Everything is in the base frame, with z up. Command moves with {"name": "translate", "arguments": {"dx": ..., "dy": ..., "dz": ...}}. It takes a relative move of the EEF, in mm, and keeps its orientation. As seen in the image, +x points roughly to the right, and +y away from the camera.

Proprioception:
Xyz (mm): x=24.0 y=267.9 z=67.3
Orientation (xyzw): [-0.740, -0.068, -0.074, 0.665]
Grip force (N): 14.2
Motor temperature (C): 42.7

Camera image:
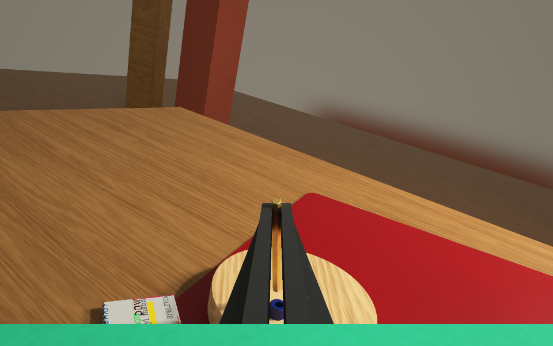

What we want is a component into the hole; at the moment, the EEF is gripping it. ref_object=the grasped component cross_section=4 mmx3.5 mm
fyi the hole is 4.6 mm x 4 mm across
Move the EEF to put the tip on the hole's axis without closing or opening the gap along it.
{"name": "translate", "arguments": {"dx": 2.0, "dy": -4.7, "dz": 0.0}}
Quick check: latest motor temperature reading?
42.7 C
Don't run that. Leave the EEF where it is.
{"name": "translate", "arguments": {"dx": 0.0, "dy": 0.0, "dz": 0.0}}
